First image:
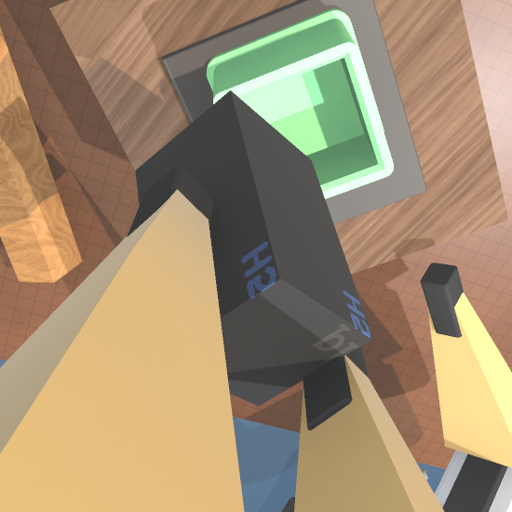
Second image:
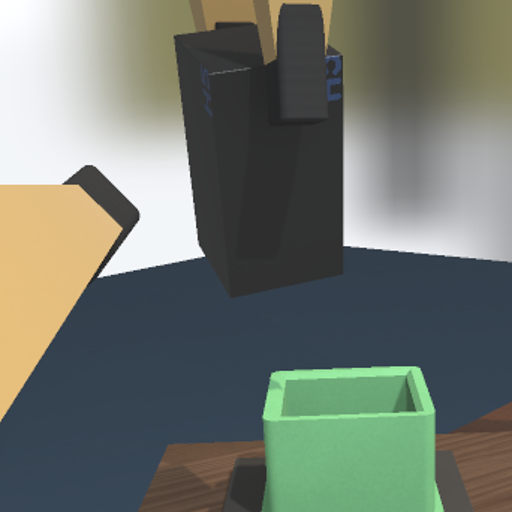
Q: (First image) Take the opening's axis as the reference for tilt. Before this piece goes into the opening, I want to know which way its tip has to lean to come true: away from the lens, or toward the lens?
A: Away from the lens
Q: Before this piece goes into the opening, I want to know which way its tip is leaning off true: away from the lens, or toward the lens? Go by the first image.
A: Toward the lens
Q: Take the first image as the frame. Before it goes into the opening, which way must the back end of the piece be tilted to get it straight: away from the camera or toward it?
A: The back end must be tilted 18.5° toward the camera.
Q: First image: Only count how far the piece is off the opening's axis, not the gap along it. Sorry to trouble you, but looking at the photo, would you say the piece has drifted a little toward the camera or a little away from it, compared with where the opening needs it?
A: toward
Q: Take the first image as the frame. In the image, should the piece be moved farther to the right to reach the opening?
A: Yes
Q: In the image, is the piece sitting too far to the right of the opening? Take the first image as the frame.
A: No
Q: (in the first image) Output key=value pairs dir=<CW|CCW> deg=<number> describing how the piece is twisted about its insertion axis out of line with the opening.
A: dir=CCW deg=21.0
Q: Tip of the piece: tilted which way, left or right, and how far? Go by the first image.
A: 5.3° to the left
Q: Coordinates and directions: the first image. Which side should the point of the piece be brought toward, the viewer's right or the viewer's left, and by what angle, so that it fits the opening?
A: The viewer's right, 5.3°
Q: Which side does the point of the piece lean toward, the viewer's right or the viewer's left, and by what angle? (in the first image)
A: The viewer's left, 5.3°
